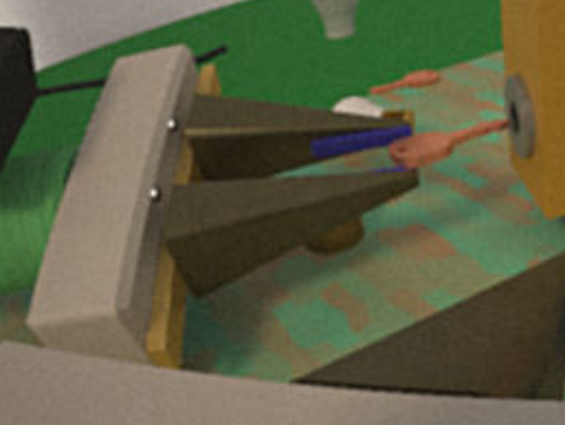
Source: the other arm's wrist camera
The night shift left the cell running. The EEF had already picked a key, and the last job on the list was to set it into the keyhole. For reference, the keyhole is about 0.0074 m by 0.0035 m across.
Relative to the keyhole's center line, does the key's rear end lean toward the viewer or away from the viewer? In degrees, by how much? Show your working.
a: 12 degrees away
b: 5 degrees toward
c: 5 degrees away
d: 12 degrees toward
If it were straight, the key would be seen about 77° from end-on
It's seen about 65° from end-on
Its rear end leans 77 - 65 = 12° toward the viewer, so its leading end points away from the viewer
Answer: d
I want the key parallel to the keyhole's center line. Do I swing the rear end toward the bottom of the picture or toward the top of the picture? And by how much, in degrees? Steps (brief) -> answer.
Leading end at [508, 122]
30 mm back along its center line: [431, 146]
If it were straight, that would be at [425, 137]
The difference has a component of 9.3 px toward the bottom of the picture
At about 2.95 px/mm, that's 9.3 / 2.95 = 3.2 mm
Its rear end leans asin(3.2 / 30) = 6° that way, so its leading end points toward the top of the picture
Answer: Up, 6 degrees
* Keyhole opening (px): [514, 117]
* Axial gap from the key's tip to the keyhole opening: 2.4 mm
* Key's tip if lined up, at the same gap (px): [508, 118]
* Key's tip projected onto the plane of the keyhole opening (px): [514, 121]
